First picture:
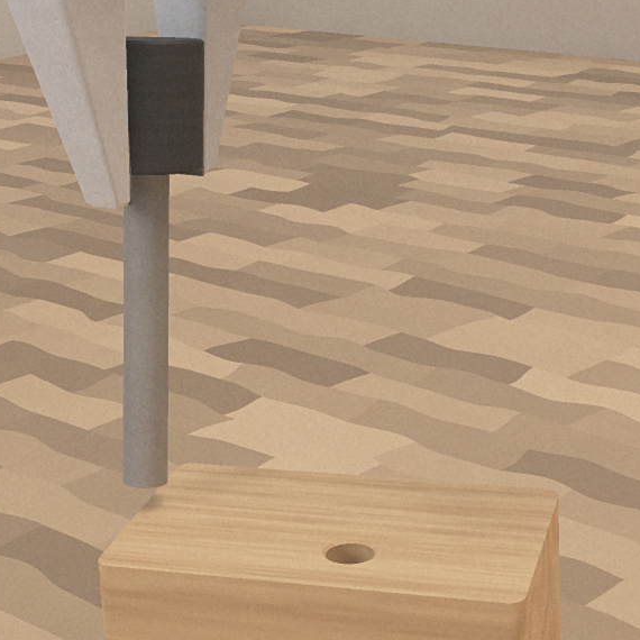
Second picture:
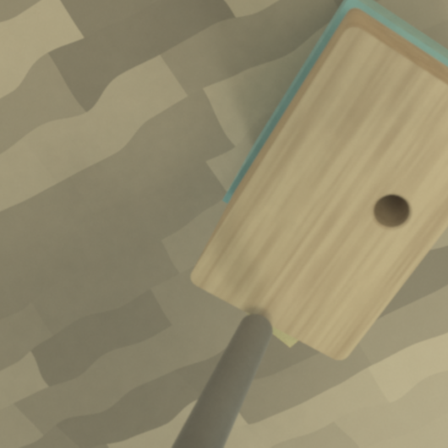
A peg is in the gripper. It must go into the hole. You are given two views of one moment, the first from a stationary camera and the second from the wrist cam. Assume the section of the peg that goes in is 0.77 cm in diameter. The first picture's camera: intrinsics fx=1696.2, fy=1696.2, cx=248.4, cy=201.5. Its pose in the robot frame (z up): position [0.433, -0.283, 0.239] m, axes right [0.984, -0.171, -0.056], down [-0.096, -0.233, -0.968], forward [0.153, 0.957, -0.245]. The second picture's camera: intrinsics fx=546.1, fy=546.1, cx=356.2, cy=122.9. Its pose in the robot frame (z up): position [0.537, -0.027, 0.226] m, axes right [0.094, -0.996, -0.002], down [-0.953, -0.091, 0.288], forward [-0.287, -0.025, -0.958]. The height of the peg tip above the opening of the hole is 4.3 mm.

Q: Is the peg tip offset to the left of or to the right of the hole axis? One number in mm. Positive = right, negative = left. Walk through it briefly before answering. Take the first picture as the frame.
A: Tip at (145, 481), hole at (350, 551)
Gap along the axis ≈ 4.3 mm
Pushed straight in, it lands at (147, 504)
Its miss has a component of 199.3 px left
Scale that way ≈ 6.02 px/mm
Offset = 199.3 / 6.02 = 33.1 mm
Answer: -33.1

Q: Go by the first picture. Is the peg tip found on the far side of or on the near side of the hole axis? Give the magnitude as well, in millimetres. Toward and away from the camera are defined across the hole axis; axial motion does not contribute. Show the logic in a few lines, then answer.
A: The first picture: tip at (145, 481), hole at (350, 551)
The second picture: tip at (255, 329), hole at (391, 211)
Let g be the gap along the axis, d the offset away from the first picture's camera, and s the offset to the right in the first picture
s ≈ -33.1 mm
In the first picture it looks 13.0 mm out along the axis: 0.9 g + 0.44 d + 0.03 s = 13.0
In the second picture it looks -33.5 mm across the axis (right is positive): -0.93 d + 0.37 s = -33.5
Solving: g = 4.4 mm, d = 22.9 mm
Answer: Far side, 22.9 mm

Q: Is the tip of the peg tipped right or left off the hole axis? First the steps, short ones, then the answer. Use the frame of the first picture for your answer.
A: Tip at (145, 481)
50 mm back along its center line: (146, 192)
If it were straight, that would be at (123, 199)
The difference has a component of 21.2 px right
At about 6.02 px/mm, that's 21.2 / 6.02 = 3.5 mm
Its tail end leans asin(3.5 / 50) = 4° that way, so its tip points left
Answer: Left

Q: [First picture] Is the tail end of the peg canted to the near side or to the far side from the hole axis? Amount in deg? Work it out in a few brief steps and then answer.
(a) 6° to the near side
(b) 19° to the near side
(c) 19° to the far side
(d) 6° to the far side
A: If it were straight, the peg would be seen about 67° from end-on
It's seen about 73° from end-on
Its tail end leans 73 - 67 = 6° to the far side, so its tip points to the near side
Answer: d
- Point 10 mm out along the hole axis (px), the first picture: (347, 493)
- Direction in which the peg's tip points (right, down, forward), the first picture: [-0.01, 0.99, 0.13]
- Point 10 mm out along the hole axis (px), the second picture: (394, 234)
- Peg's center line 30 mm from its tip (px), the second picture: (207, 429)
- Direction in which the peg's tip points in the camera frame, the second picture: [0.10, -0.19, 0.98]
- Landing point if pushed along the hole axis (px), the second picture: (259, 317)
